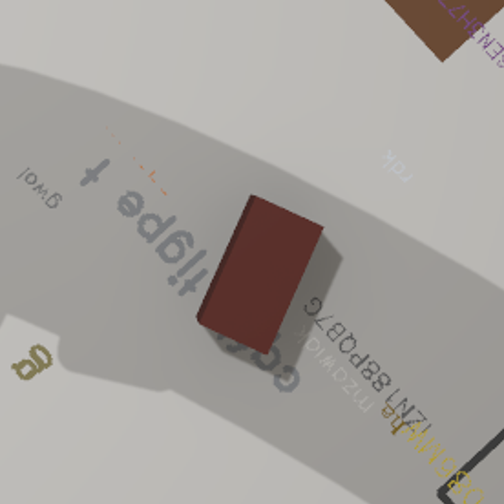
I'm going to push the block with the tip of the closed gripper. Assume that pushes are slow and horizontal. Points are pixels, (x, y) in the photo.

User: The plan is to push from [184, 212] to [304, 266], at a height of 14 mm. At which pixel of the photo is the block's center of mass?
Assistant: [258, 272]

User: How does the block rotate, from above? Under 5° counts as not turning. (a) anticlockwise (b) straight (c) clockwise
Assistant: c
